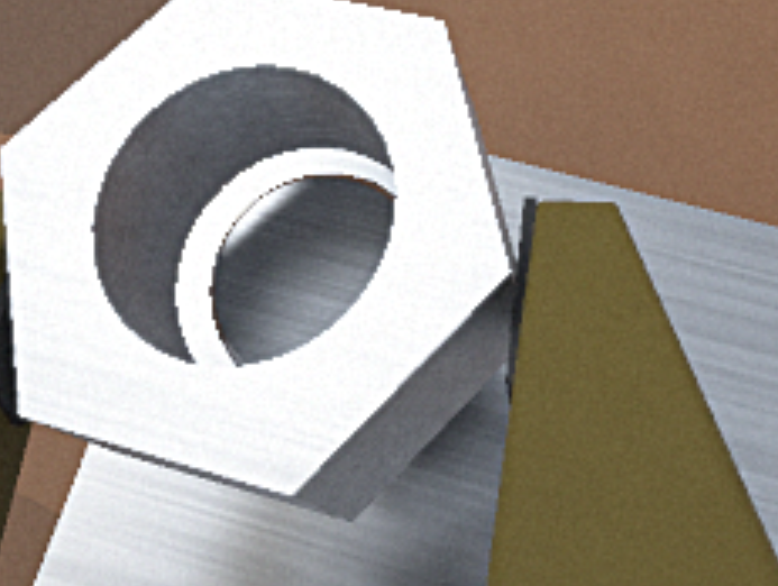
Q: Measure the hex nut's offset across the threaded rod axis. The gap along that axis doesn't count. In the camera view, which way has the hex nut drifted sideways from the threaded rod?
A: To the right
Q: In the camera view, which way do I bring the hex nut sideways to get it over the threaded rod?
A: To the left
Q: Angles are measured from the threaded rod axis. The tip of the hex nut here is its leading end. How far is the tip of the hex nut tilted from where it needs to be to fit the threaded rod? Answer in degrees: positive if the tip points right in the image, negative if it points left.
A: +5°
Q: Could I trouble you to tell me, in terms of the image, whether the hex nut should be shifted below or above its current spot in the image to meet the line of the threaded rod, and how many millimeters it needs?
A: Above, 2.3 mm
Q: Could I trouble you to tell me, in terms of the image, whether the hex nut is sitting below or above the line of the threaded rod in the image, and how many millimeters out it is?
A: Below, 2.3 mm
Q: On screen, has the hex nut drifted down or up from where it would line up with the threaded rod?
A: Down
